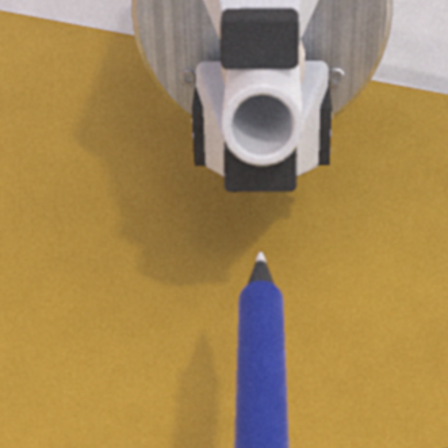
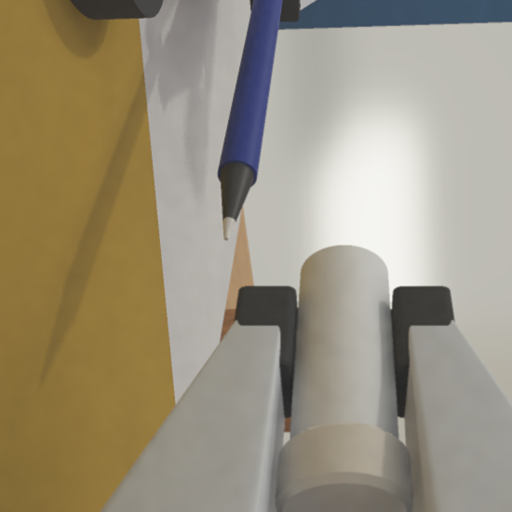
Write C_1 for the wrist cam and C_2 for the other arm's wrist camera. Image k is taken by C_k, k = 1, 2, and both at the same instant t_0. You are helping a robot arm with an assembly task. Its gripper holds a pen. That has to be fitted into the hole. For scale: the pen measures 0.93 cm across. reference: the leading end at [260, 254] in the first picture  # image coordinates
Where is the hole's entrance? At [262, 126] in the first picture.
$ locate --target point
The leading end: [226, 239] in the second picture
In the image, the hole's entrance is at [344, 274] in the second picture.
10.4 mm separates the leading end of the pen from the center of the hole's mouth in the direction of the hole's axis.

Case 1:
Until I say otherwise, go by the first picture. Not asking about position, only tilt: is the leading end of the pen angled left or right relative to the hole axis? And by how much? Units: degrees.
0 deg
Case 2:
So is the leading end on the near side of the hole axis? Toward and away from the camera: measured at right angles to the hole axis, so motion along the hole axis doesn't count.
No
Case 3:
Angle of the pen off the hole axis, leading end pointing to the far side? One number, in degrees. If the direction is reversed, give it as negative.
0
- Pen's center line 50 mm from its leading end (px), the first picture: [261, 379]
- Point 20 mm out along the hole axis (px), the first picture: [261, 163]
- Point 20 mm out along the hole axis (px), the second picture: [344, 207]
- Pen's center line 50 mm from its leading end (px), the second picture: [249, 104]
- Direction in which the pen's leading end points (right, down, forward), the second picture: [0.00, 0.65, -0.76]
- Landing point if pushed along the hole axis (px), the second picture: [219, 275]
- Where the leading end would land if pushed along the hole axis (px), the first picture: [260, 233]
